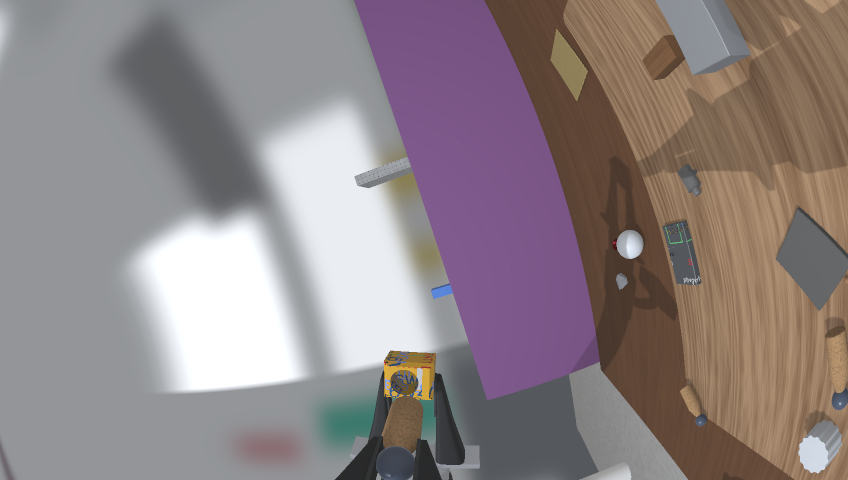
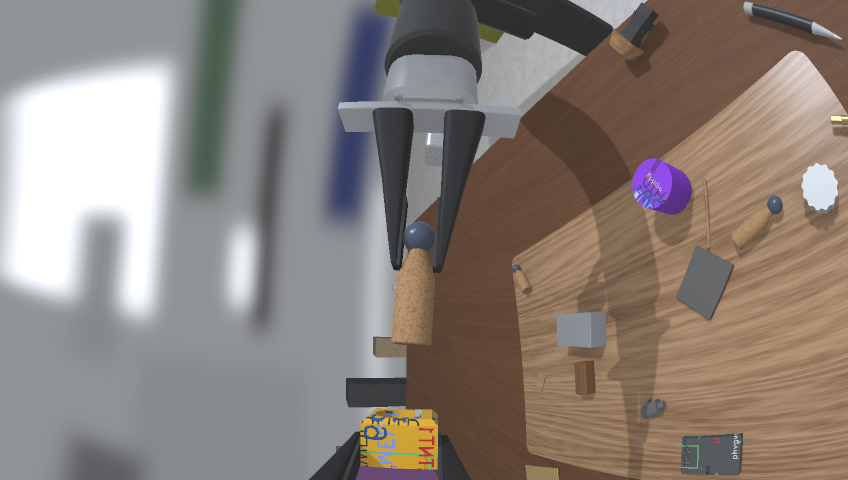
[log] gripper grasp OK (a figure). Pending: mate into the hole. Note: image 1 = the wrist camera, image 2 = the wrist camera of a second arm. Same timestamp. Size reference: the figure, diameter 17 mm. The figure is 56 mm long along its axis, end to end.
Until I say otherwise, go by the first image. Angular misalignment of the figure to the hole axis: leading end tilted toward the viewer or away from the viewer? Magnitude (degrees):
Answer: Away, 3°
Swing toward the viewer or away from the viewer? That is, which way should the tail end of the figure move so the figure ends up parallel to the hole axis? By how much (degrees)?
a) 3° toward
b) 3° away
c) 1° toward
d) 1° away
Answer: b
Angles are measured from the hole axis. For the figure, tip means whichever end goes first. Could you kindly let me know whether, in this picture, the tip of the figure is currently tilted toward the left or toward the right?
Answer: The tip is tilted toward the left.
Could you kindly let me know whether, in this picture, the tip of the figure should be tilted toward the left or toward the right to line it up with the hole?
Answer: The tip should be tilted toward the right.
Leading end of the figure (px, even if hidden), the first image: (406, 409)
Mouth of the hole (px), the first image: (404, 382)
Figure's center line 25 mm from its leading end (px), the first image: (402, 434)
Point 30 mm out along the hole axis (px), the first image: (395, 405)
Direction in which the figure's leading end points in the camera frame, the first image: [0.04, 0.05, 1.00]
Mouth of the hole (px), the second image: (396, 413)
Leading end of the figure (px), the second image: (411, 344)
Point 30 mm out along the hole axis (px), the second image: (396, 345)
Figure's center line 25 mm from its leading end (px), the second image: (415, 288)
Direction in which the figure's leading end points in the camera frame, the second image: [-0.07, 0.93, -0.37]
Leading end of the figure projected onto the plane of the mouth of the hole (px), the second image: (410, 414)
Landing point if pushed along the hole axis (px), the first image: (414, 385)
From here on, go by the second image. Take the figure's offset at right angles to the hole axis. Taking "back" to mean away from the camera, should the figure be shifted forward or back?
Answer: back
